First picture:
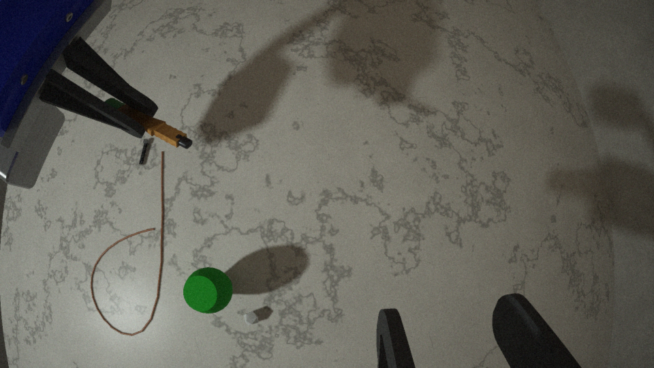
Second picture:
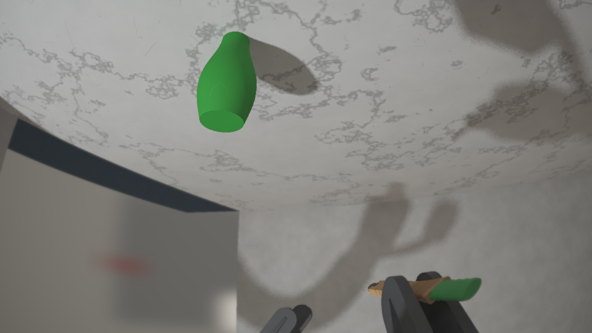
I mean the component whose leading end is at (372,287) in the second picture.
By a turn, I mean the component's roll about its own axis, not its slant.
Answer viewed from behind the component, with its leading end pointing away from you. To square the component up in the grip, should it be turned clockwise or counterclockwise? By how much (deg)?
clockwise, 30°
